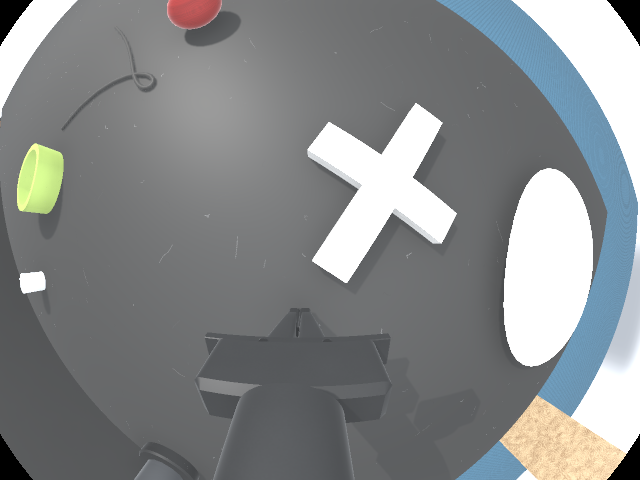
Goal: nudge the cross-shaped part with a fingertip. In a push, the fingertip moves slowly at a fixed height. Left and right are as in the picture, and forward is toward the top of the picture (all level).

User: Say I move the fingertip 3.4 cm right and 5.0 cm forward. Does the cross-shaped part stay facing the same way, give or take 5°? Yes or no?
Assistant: Yes

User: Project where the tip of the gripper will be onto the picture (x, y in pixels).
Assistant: [345, 247]
